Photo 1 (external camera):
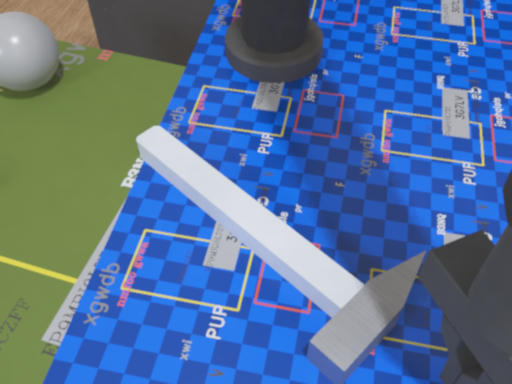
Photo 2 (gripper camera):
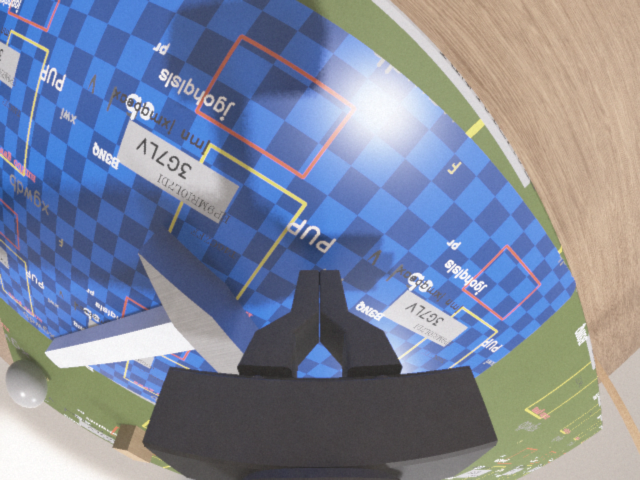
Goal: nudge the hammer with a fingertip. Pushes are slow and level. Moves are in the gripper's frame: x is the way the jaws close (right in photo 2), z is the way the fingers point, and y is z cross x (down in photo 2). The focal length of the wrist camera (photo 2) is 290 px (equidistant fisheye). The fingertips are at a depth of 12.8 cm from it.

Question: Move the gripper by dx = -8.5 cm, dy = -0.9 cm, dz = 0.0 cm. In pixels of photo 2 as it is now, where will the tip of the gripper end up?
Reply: (145, 267)

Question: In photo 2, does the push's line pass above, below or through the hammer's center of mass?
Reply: Above it

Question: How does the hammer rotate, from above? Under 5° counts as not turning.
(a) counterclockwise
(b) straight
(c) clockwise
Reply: a
